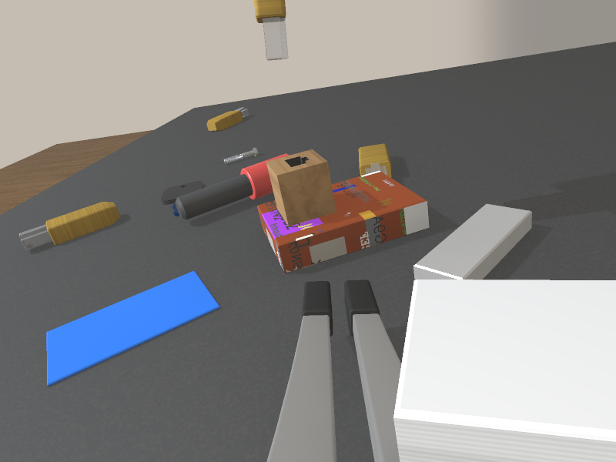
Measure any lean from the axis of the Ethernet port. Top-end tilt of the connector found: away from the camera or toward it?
The top end is tilted 7.6° away from the camera.
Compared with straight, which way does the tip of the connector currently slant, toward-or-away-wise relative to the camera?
Toward the camera
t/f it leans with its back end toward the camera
false
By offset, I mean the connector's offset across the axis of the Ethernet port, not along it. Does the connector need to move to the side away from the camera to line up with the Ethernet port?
No
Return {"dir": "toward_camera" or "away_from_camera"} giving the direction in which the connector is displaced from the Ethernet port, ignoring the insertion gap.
{"dir": "away_from_camera"}
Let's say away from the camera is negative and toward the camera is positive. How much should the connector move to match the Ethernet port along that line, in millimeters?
+4.9 mm
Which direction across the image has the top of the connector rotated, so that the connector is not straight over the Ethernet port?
Right
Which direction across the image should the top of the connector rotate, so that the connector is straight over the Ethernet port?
Left
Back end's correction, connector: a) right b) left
b
